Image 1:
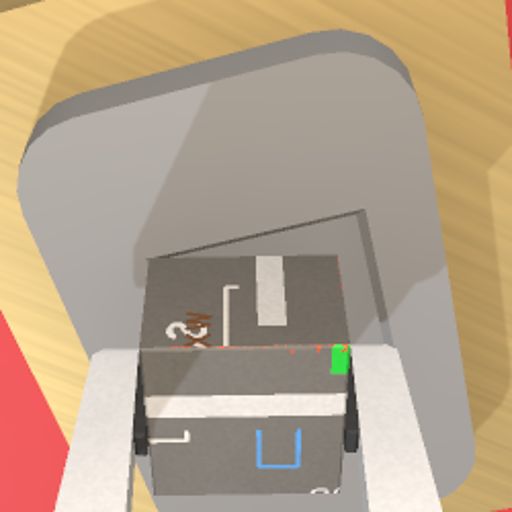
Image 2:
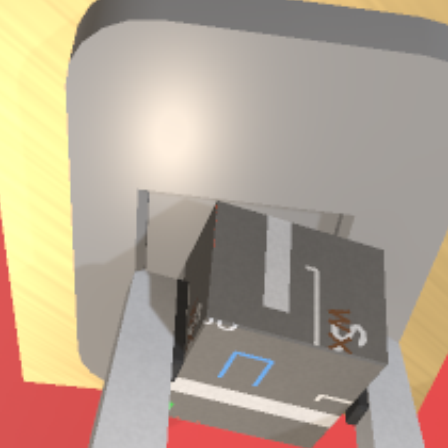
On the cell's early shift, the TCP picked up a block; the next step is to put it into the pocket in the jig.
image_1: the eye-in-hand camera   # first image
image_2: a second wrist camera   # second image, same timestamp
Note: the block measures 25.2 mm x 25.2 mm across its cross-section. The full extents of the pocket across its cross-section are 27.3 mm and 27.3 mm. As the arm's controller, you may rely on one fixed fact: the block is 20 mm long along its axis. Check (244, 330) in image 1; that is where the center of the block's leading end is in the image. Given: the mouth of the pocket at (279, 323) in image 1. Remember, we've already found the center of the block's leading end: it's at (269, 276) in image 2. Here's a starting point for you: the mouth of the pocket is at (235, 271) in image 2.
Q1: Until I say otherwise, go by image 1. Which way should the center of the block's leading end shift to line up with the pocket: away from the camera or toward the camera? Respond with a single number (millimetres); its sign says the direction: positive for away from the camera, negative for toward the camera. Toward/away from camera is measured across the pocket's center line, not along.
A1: -1.0
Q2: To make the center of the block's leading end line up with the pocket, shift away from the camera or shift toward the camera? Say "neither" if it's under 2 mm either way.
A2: neither
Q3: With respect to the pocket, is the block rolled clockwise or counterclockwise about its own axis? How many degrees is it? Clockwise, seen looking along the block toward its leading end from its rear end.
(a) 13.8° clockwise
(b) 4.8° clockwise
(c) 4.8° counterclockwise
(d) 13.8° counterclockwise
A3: a
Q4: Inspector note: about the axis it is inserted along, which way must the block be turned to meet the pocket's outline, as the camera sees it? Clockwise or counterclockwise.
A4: counterclockwise
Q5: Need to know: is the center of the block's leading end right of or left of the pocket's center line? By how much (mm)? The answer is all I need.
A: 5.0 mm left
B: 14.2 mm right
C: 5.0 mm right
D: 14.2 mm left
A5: A
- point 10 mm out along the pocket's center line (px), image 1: (282, 367)
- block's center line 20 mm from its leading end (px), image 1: (245, 424)
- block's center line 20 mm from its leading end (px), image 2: (264, 389)
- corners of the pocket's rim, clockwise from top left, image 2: (147, 197), (343, 220), (310, 334), (141, 315)
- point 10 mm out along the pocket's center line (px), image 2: (231, 325)
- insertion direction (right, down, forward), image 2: [0.04, -0.83, 0.56]
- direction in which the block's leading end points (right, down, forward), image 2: [0.04, -0.83, 0.56]
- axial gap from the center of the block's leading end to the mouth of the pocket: 0.1 mm
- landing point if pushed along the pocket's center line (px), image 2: (269, 275)
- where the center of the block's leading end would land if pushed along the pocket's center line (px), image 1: (244, 330)
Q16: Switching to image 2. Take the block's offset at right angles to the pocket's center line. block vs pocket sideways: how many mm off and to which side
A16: 5.1 mm, right
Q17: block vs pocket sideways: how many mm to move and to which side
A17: 5.1 mm, left
